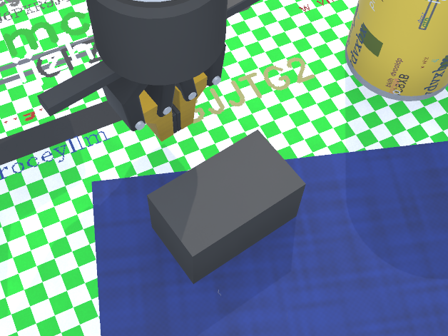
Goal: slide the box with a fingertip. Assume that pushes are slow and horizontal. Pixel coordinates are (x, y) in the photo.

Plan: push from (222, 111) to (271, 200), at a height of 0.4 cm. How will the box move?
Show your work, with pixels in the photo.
In the photo, it goes mostly down.
The center of mass is at (225, 206). Projected to the push's height, it's at (224, 217).
The push's line passes right of the center of mass.
Pushing down, right of the center of mass, turns it clockwise.
Answer: It slides, and turns clockwise by about 35° (seen from above).
